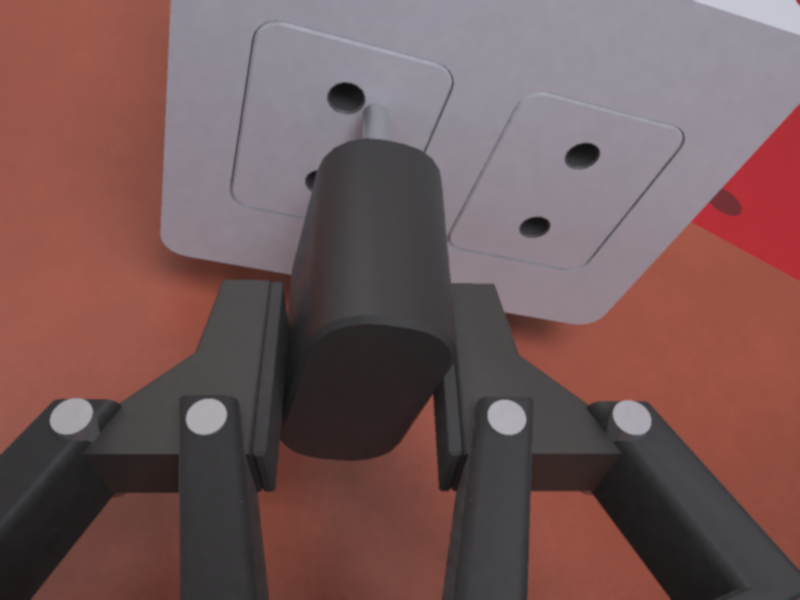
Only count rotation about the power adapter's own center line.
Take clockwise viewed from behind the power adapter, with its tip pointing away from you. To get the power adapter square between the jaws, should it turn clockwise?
no
